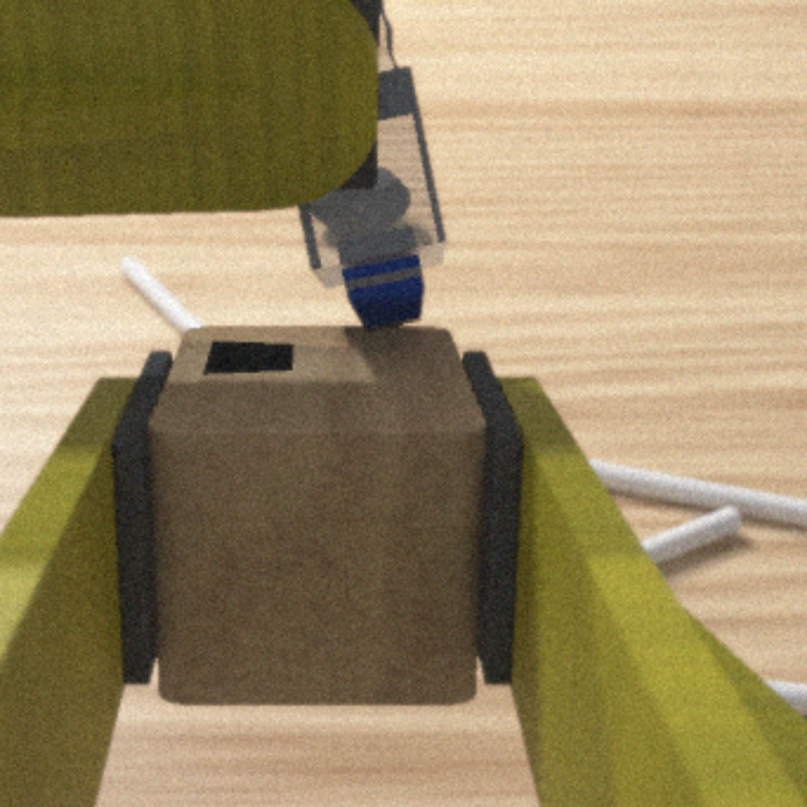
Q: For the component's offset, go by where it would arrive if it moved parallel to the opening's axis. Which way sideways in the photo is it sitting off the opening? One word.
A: right
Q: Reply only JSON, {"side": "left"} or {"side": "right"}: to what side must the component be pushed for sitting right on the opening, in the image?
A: {"side": "left"}
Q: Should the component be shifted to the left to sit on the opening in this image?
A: Yes
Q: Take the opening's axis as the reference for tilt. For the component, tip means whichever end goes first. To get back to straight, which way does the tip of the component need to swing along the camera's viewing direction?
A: Away from the camera
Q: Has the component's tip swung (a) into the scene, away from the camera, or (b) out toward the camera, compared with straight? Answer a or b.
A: b
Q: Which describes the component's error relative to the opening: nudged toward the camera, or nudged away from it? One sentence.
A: It's nudged away from the camera.
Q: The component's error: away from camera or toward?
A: Away from the camera.
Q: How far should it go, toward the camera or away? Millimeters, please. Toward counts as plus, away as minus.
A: +5.4 mm
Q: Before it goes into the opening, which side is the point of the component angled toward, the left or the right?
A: It's angled toward the right.
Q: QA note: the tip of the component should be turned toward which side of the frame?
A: Left
